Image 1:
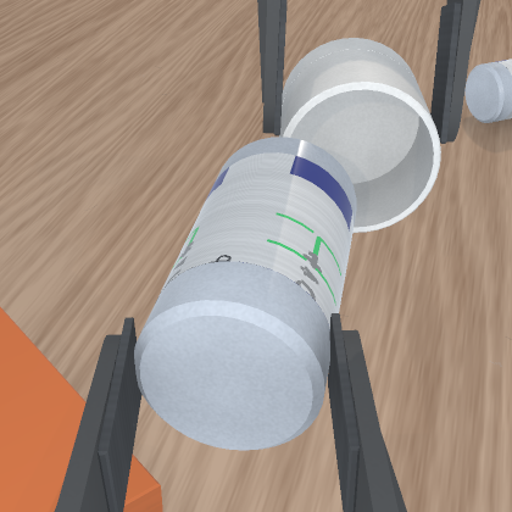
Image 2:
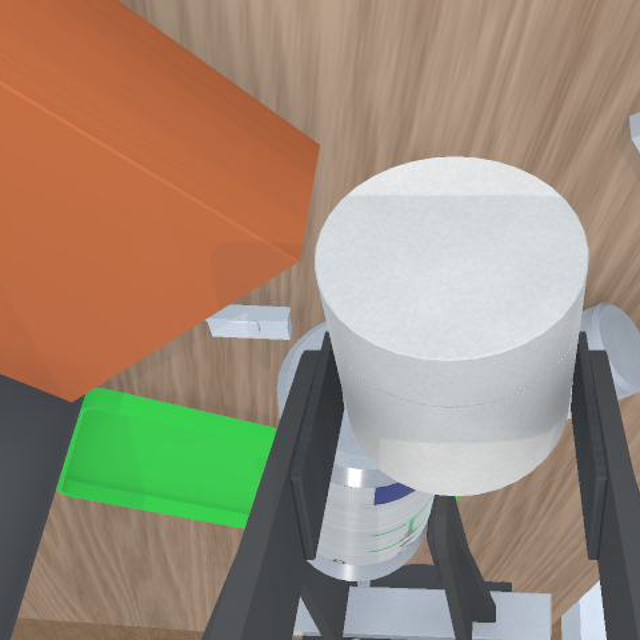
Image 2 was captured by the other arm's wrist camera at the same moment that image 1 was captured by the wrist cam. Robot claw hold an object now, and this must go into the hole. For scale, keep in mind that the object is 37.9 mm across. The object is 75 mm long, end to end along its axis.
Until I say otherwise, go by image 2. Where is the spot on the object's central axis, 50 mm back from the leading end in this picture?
x=361, y=479

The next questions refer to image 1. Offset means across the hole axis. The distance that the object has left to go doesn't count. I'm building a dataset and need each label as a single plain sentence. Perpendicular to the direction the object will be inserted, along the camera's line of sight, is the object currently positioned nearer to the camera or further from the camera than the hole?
It is positioned further from the camera.

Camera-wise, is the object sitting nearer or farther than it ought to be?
farther

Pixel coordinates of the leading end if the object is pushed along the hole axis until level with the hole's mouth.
x=286, y=187

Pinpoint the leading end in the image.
x=285, y=199

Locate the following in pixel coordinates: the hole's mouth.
x=359, y=161

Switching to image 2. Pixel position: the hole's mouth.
x=458, y=396

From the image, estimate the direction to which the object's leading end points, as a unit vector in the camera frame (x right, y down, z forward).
[0.14, -0.56, -0.82]

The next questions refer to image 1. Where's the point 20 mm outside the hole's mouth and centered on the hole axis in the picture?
x=364, y=193

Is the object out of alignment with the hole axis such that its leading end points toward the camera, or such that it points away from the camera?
Toward

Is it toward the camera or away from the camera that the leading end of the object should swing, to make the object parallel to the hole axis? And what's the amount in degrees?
Away, 2°

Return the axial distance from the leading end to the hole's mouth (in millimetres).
7.7 mm

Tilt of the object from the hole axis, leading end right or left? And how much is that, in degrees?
Right, 9°

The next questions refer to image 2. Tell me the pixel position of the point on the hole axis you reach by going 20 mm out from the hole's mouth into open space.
x=460, y=447

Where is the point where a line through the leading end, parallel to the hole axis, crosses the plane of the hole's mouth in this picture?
x=365, y=360

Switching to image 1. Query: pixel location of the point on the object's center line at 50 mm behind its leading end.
x=249, y=310

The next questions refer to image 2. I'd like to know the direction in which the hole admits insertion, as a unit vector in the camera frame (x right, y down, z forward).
[0.00, -0.62, -0.79]

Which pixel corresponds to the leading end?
x=369, y=382

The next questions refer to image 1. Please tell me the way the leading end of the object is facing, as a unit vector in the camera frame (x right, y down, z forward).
[0.19, -0.56, 0.80]
